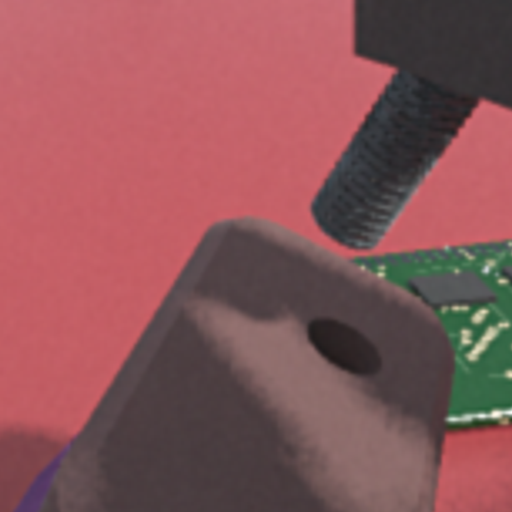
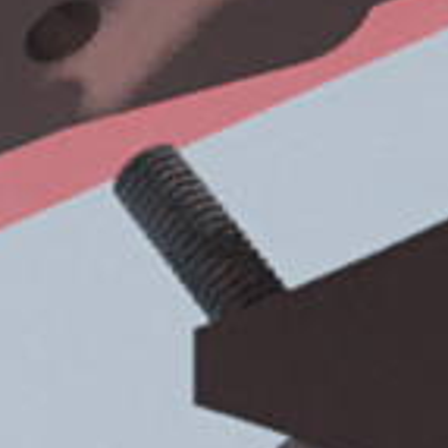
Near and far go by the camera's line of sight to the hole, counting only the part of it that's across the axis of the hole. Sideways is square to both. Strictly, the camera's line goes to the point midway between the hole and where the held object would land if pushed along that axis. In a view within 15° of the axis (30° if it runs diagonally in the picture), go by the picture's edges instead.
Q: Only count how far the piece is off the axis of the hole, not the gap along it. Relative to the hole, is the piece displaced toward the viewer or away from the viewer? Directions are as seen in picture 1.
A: Toward the viewer
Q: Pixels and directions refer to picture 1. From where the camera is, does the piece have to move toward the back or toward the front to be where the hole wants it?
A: back
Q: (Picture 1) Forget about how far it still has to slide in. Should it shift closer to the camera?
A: No
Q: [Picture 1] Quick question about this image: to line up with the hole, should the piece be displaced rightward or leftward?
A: It should be displaced rightward.
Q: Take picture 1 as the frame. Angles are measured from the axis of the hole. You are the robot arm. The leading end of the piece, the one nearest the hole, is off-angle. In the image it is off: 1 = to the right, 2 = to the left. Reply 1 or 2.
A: 2
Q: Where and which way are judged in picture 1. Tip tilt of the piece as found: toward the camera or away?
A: As found, the tip is tilted 7° away from the camera.
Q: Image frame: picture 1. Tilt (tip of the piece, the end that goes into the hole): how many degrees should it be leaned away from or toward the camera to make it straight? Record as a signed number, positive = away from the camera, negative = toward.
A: -7°
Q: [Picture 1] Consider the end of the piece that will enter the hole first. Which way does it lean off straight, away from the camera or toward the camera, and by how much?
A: Away from the camera, 7°
